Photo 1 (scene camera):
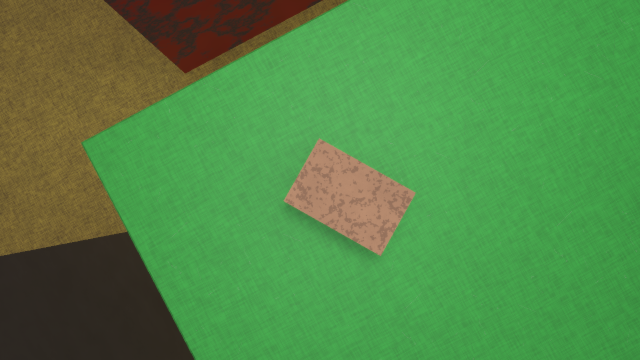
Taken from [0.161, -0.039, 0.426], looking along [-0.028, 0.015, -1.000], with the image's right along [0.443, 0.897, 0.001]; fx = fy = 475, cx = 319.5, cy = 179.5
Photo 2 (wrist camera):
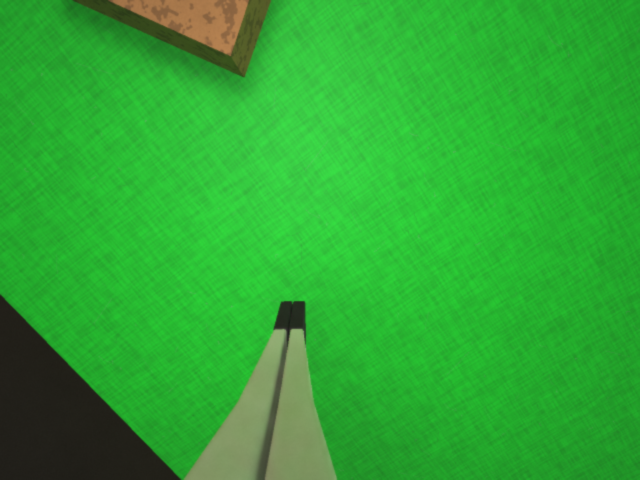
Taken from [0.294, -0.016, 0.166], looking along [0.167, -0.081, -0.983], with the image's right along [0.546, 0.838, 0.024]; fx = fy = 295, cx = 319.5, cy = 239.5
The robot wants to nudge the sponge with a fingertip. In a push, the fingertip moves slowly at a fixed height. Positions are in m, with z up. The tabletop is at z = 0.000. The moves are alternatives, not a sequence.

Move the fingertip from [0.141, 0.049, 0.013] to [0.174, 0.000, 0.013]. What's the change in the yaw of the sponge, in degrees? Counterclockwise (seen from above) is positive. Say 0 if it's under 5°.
-14

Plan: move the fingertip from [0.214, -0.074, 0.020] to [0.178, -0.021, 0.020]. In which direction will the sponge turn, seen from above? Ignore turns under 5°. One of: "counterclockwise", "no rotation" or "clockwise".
no rotation

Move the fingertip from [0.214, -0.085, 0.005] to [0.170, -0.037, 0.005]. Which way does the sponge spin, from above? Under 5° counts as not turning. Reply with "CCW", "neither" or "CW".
CW
